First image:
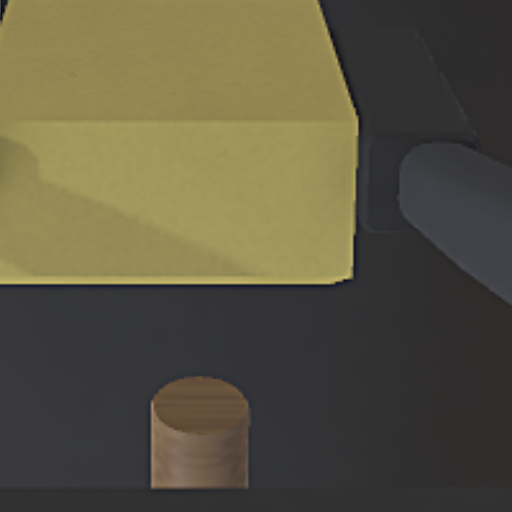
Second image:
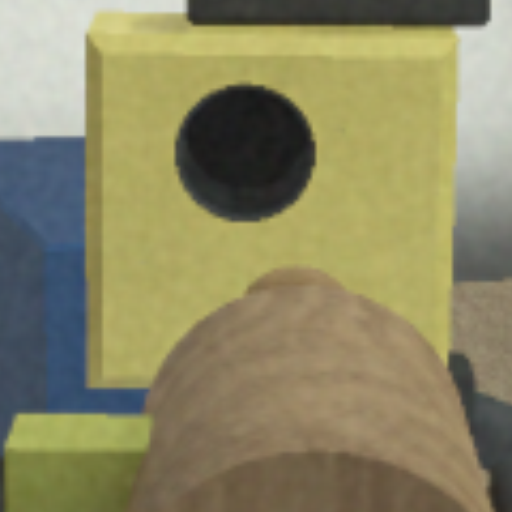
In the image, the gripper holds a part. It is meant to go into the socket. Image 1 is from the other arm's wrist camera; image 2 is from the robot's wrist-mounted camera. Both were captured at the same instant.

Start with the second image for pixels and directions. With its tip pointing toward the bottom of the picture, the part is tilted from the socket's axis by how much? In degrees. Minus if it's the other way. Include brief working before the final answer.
Tip at [295, 324]
30 mm back along its center line: [302, 443]
If it were straight, that would be at [302, 443]
The difference has a component of 0.0 px toward the top of the picture
At about 14.27 px/mm, that's 0.0 / 14.27 = 0.0 mm
Its back end leans asin(0.0 / 30) = 0° that way
Answer: 0

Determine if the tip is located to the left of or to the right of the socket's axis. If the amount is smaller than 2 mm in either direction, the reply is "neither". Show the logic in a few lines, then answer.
Tip at [295, 324], socket at [245, 153]
Gap along the axis ≈ 21.2 mm
Pushed straight in, it lands at [292, 261]
Its miss has a component of 47.0 px to the right
Scale that way ≈ 11.31 px/mm
Offset = 47.0 / 11.31 = 4.2 mm
Answer: right

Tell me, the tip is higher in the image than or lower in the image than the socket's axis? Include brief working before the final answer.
Tip at [295, 324], socket at [245, 153]
Gap along the axis ≈ 21.2 mm
Pushed straight in, it lands at [292, 261]
Its miss has a component of 107.4 px toward the bottom of the picture
Scale that way ≈ 11.05 px/mm
Offset = 107.4 / 11.05 = 9.7 mm
Answer: lower

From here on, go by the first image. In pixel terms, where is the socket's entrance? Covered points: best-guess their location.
[103, 192]

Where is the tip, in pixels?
[200, 404]

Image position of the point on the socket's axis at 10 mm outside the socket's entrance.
[104, 282]

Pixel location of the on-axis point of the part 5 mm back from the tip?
[199, 447]

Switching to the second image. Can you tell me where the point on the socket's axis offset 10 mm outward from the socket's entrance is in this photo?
[244, 176]

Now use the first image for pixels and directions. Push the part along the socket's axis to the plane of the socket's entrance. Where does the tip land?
[201, 212]

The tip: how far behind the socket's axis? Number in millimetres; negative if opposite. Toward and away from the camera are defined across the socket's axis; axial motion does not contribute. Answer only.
-4.4

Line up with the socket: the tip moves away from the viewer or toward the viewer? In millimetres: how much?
away, 4.4 mm
